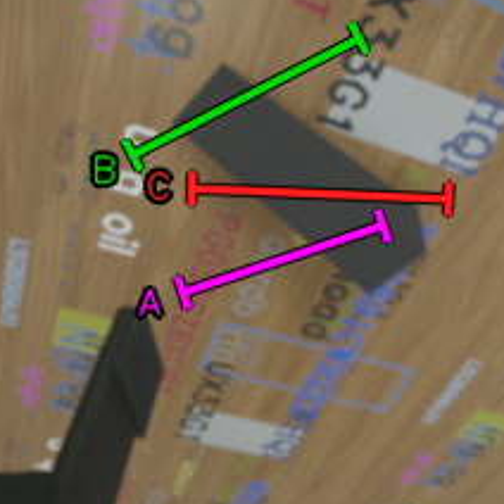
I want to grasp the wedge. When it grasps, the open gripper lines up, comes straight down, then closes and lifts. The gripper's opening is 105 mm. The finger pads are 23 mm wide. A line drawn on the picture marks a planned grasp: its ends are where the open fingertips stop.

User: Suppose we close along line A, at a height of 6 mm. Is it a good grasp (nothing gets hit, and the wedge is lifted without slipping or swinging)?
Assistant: No
